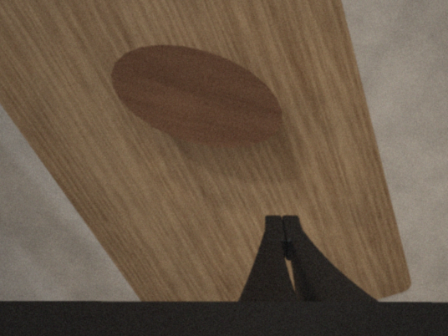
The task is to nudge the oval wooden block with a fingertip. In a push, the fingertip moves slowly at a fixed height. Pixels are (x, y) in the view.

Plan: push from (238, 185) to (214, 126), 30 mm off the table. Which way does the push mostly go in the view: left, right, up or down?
up

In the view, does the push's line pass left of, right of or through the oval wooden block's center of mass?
Through it

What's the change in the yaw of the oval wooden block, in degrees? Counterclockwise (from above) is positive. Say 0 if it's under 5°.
0
